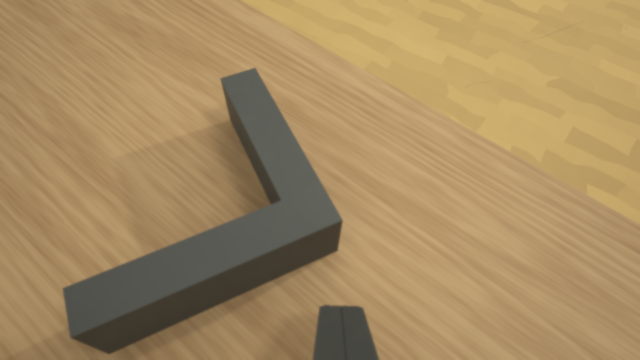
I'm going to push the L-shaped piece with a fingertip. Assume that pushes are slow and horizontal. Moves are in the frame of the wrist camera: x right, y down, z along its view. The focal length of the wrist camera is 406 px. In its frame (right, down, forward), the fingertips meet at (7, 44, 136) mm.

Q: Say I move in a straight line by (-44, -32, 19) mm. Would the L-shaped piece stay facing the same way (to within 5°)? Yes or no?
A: No
